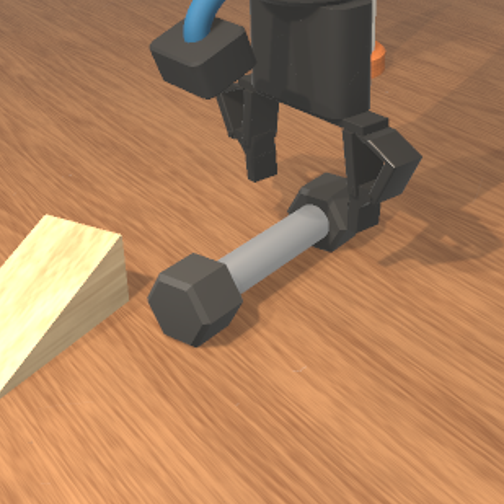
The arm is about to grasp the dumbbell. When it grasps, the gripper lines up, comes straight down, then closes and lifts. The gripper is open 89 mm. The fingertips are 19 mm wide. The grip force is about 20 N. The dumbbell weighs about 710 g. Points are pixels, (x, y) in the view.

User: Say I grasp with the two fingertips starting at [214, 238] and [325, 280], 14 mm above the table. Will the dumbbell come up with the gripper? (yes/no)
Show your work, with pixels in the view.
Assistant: Way in: clear.
The fingers overlap it by 19 mm from their tips.
Width at the pads: 24 mm
Once gripped, the pads press on it head-on.
Weight: about 710 g
Center of mass: [266, 252], 4 mm horizontally from the middle of where it's gripped
The pads can hold that.
Answer: yes
